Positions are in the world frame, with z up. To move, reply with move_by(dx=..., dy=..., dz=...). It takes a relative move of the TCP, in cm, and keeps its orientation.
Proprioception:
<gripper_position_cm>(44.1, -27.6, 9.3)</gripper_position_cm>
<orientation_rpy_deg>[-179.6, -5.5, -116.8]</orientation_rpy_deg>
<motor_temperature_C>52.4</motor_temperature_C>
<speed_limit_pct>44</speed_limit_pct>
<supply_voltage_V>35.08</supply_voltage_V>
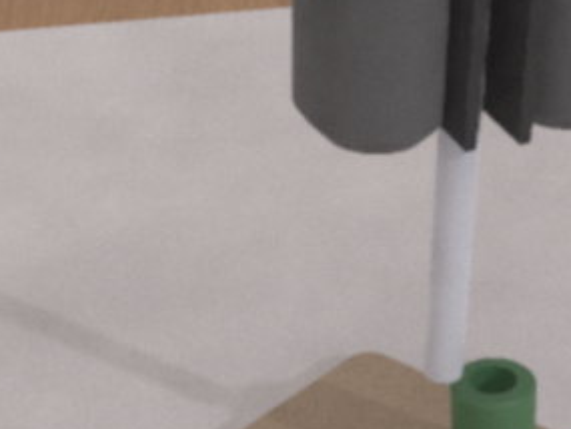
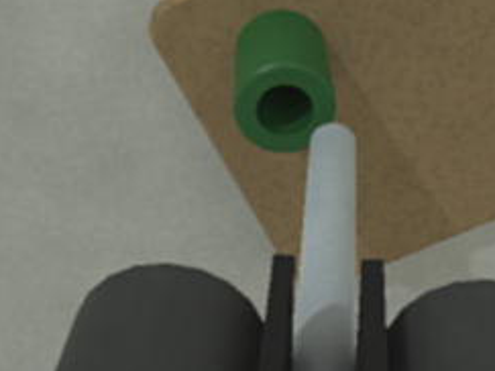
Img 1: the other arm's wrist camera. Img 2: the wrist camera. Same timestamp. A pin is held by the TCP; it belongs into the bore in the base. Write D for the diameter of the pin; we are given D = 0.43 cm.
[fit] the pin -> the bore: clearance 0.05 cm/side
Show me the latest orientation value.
[-179.6, -5.5, -116.8]
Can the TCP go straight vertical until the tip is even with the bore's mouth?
move_by(dx=0.0, dy=0.0, dz=0.0)
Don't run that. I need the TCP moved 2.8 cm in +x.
move_by(dx=2.8, dy=0.0, dz=0.0)
